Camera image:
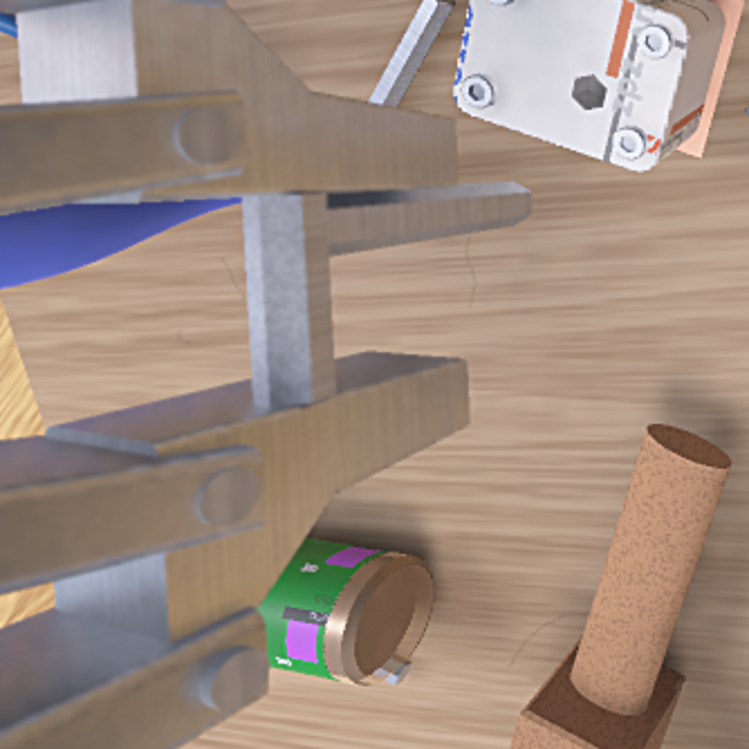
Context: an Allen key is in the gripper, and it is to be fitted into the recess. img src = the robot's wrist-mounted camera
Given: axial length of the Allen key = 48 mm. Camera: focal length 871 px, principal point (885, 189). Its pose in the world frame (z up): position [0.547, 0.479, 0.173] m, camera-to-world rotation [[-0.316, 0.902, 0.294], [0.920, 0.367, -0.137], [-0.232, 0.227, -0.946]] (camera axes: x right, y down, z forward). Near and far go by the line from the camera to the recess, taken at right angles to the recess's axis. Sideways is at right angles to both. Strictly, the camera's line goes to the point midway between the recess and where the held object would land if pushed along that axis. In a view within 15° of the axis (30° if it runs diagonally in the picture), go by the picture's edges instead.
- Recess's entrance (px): (589, 92)
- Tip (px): (514, 203)
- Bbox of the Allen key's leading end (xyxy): [495, 182, 534, 224]
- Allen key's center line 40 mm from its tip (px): (324, 225)
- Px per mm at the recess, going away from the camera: 5.0
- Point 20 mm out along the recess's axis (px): (540, 114)
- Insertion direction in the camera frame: [0.08, -0.28, 0.96]
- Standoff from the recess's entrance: 39.9 mm
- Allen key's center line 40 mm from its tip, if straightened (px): (321, 322)
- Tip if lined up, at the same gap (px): (475, 142)
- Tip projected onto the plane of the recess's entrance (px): (617, 139)
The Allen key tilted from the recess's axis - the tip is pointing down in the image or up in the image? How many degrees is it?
Down, 12 degrees
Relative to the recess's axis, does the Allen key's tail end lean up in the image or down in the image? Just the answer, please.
Up
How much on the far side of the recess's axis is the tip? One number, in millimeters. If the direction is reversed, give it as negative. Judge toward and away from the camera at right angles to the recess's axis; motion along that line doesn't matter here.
0.0
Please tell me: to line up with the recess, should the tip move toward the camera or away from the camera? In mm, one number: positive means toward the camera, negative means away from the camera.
0.0
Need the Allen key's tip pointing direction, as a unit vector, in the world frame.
[0.25, -0.11, -0.96]
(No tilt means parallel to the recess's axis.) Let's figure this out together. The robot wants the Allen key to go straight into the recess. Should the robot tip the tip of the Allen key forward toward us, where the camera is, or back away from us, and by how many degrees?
Forward toward us, 8 degrees.
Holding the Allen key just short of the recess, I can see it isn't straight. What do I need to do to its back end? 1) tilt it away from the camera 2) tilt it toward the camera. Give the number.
1
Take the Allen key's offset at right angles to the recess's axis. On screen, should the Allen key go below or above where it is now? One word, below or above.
above
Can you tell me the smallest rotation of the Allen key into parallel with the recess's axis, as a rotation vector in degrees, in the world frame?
[-3, 14, -2]
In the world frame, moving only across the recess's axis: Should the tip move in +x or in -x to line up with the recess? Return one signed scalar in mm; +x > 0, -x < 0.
-7.0
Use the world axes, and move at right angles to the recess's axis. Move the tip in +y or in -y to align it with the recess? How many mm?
-y, 7.1 mm
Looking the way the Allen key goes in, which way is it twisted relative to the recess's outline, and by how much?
Counterclockwise, 21°
